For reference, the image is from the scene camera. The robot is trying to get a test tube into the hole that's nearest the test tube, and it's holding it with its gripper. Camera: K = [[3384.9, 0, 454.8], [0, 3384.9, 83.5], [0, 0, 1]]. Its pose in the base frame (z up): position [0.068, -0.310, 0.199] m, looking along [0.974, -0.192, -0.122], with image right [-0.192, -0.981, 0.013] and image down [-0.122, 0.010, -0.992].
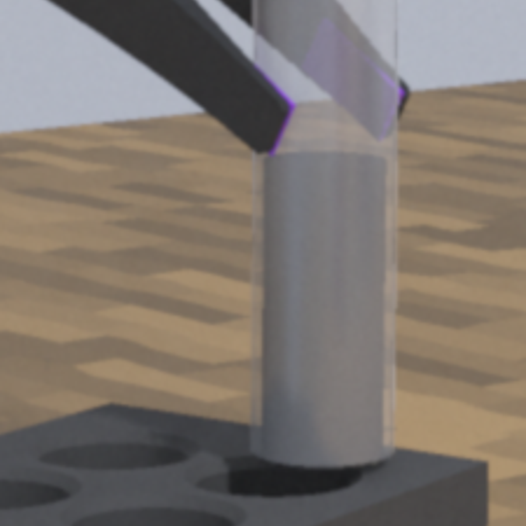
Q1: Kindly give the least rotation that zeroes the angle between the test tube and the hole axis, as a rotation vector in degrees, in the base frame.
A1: [0, 0, 0]
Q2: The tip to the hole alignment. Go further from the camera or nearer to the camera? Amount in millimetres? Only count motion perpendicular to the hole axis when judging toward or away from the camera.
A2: Nearer, 8.3 mm
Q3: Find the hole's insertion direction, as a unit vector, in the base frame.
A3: [0.00, 0.00, -1.00]
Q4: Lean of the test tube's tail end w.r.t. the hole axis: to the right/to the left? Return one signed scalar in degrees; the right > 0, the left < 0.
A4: 0
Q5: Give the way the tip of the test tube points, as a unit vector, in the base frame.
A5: [0.00, 0.00, -1.00]
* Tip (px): (322, 455)
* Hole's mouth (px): (272, 475)
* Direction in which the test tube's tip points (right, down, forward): [-0.01, 0.99, 0.12]
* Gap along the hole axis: 1.8 mm
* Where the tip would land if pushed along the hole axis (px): (322, 464)
